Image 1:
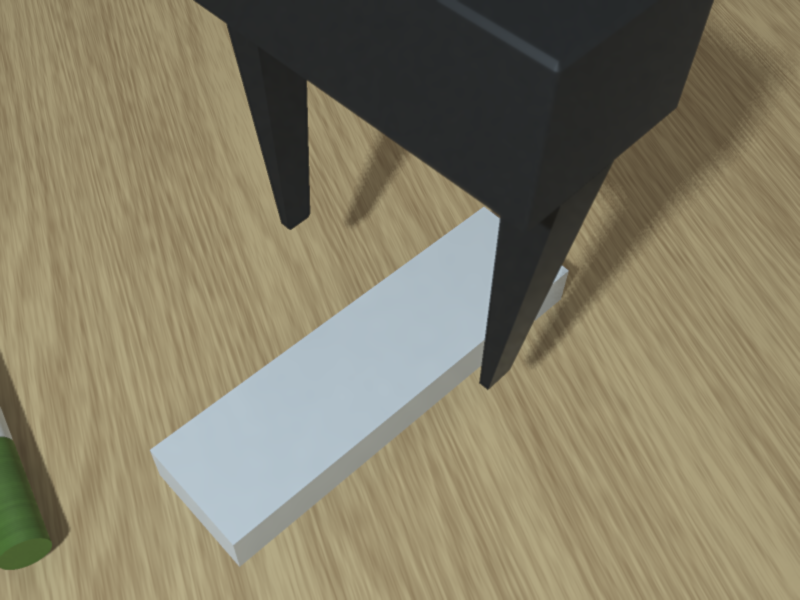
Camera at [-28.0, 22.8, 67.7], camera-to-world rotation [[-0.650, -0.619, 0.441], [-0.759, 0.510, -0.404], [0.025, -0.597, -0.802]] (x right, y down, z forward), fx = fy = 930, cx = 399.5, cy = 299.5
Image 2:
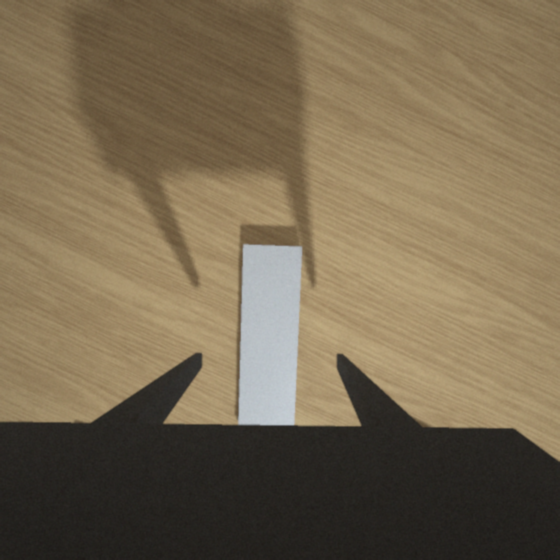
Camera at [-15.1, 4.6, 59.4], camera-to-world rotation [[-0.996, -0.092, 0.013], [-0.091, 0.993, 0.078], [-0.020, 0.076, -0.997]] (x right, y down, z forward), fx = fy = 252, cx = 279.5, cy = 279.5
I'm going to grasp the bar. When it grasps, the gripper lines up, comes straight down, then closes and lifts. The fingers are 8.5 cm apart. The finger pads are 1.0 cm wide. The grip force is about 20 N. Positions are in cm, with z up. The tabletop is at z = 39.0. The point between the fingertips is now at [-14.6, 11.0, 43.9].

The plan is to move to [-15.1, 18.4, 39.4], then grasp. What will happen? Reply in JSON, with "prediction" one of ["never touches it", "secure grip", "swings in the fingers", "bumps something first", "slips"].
{"prediction": "secure grip"}
